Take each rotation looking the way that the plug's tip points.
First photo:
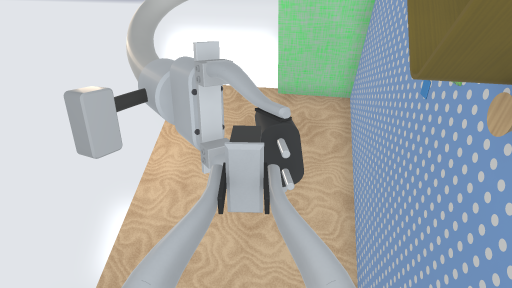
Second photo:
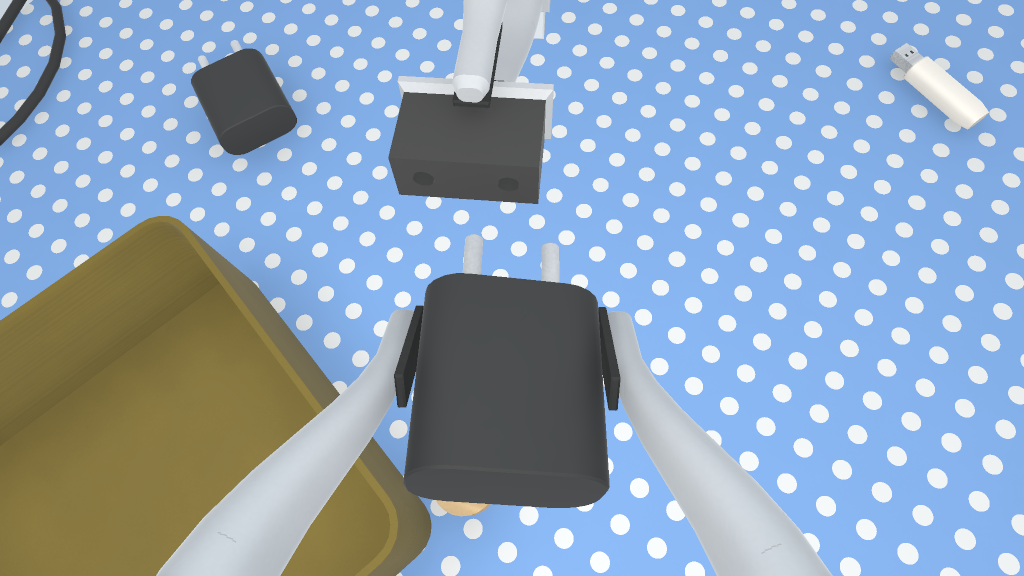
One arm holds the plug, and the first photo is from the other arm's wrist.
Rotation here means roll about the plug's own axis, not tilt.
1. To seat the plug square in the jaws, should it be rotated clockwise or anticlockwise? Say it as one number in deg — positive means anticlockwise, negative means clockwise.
9.4

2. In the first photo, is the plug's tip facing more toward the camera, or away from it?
Toward
